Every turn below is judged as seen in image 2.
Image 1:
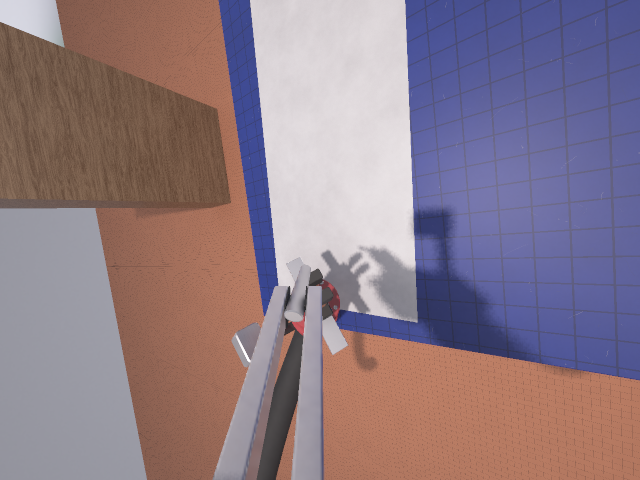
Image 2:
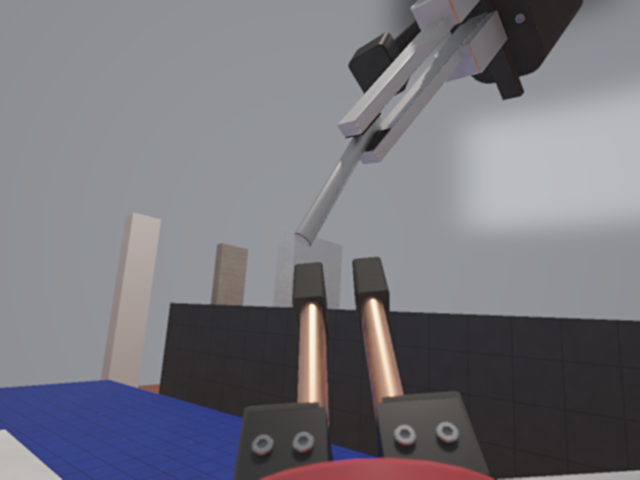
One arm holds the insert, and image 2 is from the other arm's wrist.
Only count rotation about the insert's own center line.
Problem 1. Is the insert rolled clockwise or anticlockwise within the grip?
Anticlockwise
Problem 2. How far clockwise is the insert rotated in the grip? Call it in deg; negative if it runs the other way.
-15
